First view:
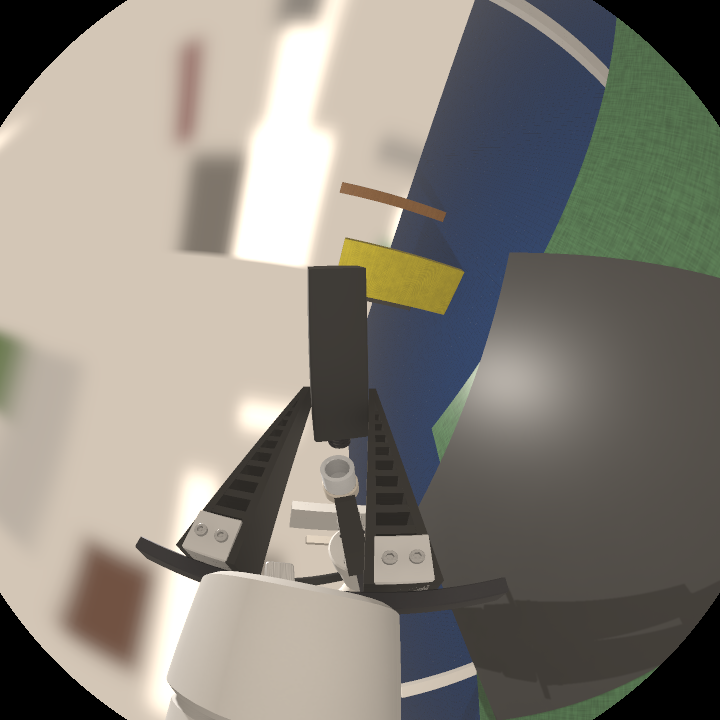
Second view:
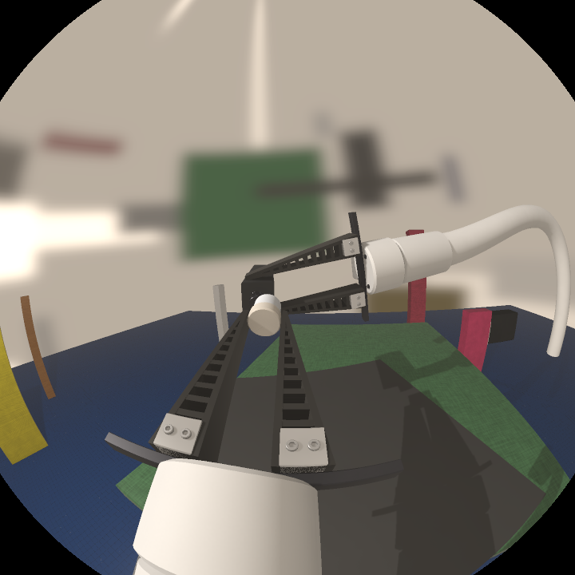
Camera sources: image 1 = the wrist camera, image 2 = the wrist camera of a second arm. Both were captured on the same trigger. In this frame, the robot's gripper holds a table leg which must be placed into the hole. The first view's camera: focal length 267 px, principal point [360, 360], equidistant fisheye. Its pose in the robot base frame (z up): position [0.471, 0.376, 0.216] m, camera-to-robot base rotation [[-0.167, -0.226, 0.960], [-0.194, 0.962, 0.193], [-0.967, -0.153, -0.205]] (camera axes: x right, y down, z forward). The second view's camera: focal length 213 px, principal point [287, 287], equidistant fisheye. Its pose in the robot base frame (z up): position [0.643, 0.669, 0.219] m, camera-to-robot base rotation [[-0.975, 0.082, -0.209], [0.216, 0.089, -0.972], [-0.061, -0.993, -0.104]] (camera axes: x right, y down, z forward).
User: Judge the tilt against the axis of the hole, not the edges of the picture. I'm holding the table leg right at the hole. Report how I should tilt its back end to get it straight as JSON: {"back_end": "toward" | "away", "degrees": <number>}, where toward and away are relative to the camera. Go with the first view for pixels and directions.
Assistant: {"back_end": "toward", "degrees": 5}

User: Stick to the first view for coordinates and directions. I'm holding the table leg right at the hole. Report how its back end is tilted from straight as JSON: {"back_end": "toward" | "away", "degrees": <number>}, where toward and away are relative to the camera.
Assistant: {"back_end": "away", "degrees": 5}

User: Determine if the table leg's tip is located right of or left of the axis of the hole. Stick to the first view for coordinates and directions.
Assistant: right

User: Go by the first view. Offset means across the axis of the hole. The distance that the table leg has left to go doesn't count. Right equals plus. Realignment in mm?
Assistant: -4.8 mm

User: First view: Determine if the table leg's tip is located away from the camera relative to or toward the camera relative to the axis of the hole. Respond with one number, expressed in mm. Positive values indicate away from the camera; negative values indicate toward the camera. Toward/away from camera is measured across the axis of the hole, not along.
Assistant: 12.4

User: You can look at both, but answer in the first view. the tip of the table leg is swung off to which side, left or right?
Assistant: left
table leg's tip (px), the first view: [339, 441]
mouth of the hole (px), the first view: [337, 467]
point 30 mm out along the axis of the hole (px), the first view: [331, 437]
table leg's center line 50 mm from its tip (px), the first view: [336, 377]
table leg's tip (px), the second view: [256, 304]
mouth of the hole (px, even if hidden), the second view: [267, 306]
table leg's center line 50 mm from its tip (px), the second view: [260, 287]
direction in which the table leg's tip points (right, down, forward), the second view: [0.05, 0.31, -0.95]
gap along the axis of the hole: 12.6 mm
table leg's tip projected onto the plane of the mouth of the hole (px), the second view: [254, 310]
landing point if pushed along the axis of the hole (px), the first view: [341, 453]
